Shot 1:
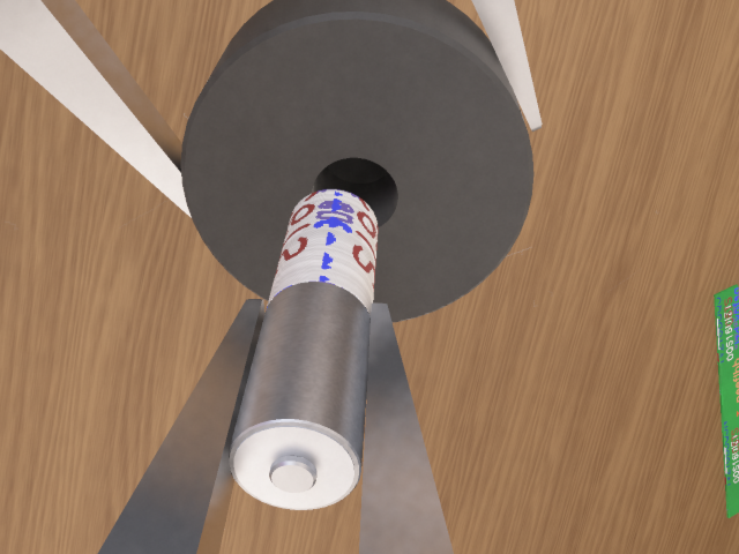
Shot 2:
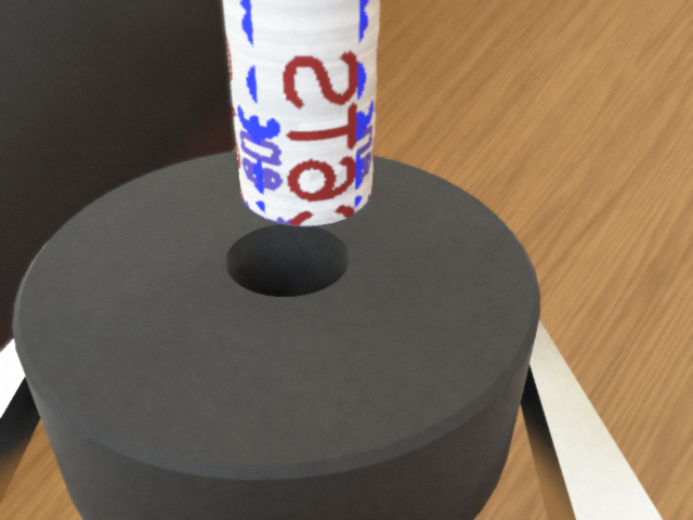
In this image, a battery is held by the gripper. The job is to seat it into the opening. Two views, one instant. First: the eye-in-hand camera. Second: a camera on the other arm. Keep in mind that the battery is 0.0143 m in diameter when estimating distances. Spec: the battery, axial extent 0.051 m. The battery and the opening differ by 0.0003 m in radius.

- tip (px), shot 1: [333, 227]
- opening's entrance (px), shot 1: [355, 196]
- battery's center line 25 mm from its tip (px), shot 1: [318, 323]
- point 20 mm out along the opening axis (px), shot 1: [348, 262]
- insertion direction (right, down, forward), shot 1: [0.03, -0.58, 0.81]
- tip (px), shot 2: [306, 191]
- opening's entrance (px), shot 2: [288, 257]
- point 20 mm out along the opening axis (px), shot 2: [280, 101]
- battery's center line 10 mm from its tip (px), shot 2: [304, 107]
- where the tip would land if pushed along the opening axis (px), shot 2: [308, 265]
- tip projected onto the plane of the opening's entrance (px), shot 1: [338, 196]

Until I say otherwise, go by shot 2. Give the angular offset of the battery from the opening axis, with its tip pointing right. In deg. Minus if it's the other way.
0

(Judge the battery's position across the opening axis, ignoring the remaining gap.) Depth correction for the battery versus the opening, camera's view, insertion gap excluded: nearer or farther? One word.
farther
